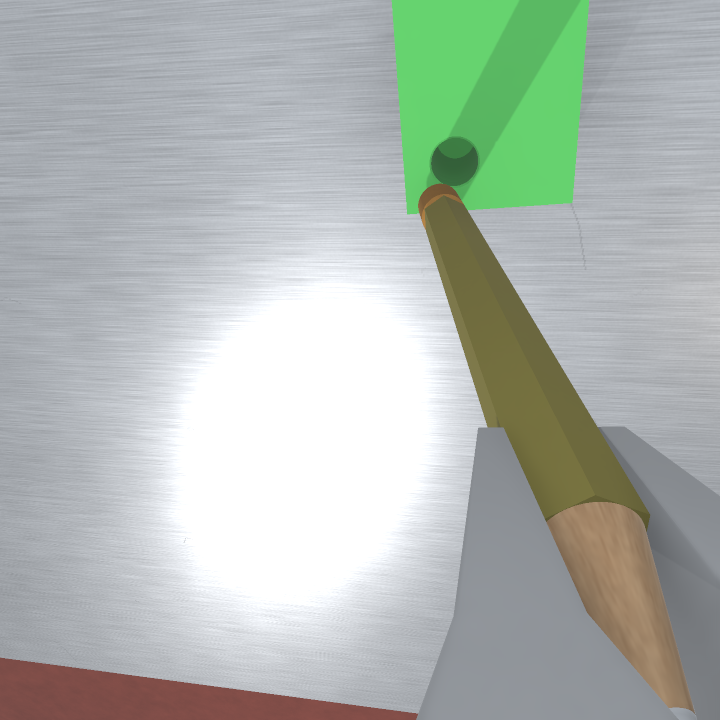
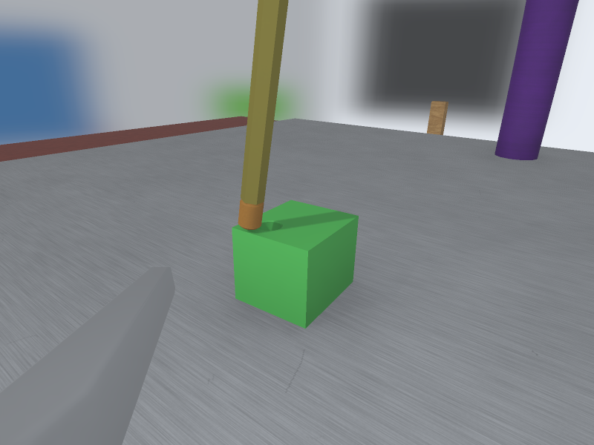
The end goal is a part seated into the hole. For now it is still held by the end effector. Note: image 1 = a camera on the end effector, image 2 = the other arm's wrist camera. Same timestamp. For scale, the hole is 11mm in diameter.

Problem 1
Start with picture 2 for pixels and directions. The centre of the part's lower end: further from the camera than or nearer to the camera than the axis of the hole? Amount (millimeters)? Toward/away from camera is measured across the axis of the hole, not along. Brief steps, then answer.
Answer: Leading end at (249, 225), hole at (269, 225)
Gap along the axis ≈ 2.0 mm
Pushed straight in, it lands at (249, 229)
Its miss has a component of 3.9 px nearer to the camera
Scale that way ≈ 0.89 px/mm
Offset = 3.9 / 0.89 = 4.4 mm
Answer: nearer, 4.4 mm
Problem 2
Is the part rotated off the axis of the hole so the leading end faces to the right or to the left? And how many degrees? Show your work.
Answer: Leading end at (249, 225)
50 mm back along its center line: (261, 107)
If it were straight, that would be at (245, 105)
The difference has a component of 16.3 px to the right
At about 2.66 px/mm, that's 16.3 / 2.66 = 6.1 mm
Its tail end leans asin(6.1 / 50) = 7° that way, so its leading end points to the left
Answer: left, 7°
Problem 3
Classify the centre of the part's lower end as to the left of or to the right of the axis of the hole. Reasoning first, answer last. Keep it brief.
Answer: Leading end at (249, 225), hole at (269, 225)
Gap along the axis ≈ 2.0 mm
Pushed straight in, it lands at (249, 229)
Its miss has a component of 19.9 px to the left
Scale that way ≈ 2.28 px/mm
Offset = 19.9 / 2.28 = 8.7 mm
Answer: left
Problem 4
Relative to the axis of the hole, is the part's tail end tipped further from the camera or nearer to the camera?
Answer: nearer
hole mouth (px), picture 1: (454, 162)
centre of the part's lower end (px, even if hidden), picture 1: (438, 203)
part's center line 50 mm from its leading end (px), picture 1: (472, 281)
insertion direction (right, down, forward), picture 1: [0.15, -0.52, 0.84]
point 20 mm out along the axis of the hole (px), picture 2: (269, 182)
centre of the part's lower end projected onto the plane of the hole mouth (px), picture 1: (438, 201)
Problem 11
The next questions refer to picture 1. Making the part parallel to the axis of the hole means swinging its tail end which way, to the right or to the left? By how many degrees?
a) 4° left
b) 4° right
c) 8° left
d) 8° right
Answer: c
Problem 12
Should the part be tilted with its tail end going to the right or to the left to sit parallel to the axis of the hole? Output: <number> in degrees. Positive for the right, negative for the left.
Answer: -8
